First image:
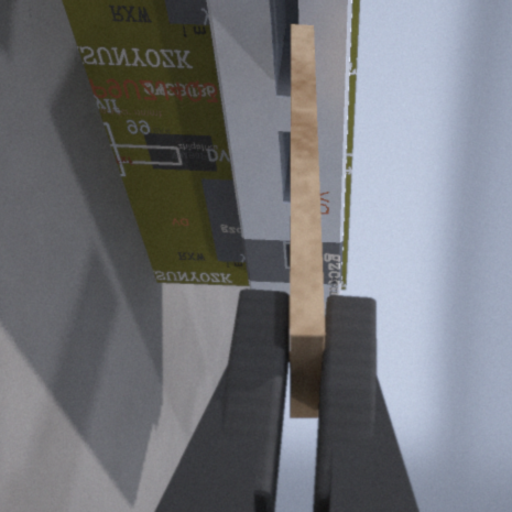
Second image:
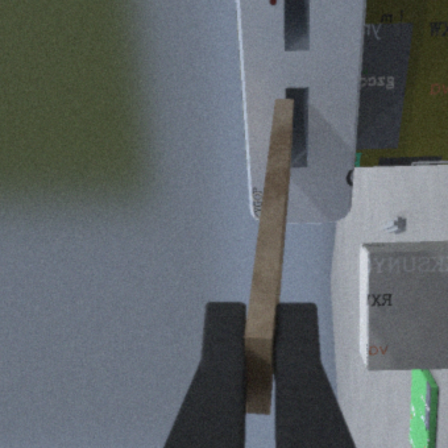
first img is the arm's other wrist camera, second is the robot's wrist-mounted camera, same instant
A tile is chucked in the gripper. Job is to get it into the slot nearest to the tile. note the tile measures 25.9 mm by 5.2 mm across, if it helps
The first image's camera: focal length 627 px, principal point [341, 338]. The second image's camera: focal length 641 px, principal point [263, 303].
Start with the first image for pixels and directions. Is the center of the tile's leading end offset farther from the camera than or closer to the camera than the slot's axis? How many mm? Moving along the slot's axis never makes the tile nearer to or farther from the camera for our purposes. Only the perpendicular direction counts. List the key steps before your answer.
The first image: leading end at [301, 75], slot at [286, 49]
The second image: leading end at [283, 138], slot at [297, 129]
Let g be the gap along the axis, d the offset away from the first image's camera, and s the offset to the right in the first image
s ≈ 4.7 mm
In the first image it looks 5.2 mm out along the axis: 0.52 g + 0.86 d - 0.02 s = 5.2
In the second image it looks 2.2 mm out along the axis: 0.5 g - 0.84 d - 0.18 s = 2.2
Solving: g = 8.2 mm, d = 1.2 mm
Answer: 1.2 mm farther
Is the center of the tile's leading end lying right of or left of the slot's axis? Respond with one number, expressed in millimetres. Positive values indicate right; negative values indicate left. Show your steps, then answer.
Leading end at [301, 75], slot at [286, 49]
Gap along the axis ≈ 8.1 mm
Pushed straight in, it lands at [303, 57]
Its miss has a component of 18.4 px right
Scale that way ≈ 3.95 px/mm
Offset = 18.4 / 3.95 = 4.7 mm
Answer: 4.7
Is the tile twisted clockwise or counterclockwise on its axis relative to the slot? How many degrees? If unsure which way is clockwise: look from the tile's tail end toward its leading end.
3 deg clockwise
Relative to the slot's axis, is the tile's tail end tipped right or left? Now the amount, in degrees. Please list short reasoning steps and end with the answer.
Leading end at [301, 75]
50 mm back along its center line: [303, 215]
If it were straight, that would be at [285, 217]
The difference has a component of 17.5 px right
At about 4.93 px/mm, that's 17.5 / 4.93 = 3.5 mm
Its tail end leans asin(3.5 / 50) = 4° that way, so its leading end points left
Answer: 4 deg right
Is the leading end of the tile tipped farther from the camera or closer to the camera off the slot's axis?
Farther
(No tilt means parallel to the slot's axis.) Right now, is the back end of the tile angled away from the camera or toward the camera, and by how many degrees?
Toward the camera, 2 degrees
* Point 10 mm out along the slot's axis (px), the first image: [282, 72]
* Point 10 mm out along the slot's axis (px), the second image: [298, 147]
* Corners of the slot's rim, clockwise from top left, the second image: [285, 88], [308, 87], [307, 167], [286, 168]
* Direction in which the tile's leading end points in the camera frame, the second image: [0.08, -0.72, 0.69]
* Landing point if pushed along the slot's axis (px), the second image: [282, 124]
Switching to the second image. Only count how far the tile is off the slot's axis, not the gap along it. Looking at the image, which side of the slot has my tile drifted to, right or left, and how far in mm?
Left, 4.3 mm
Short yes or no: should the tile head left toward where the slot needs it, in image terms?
No
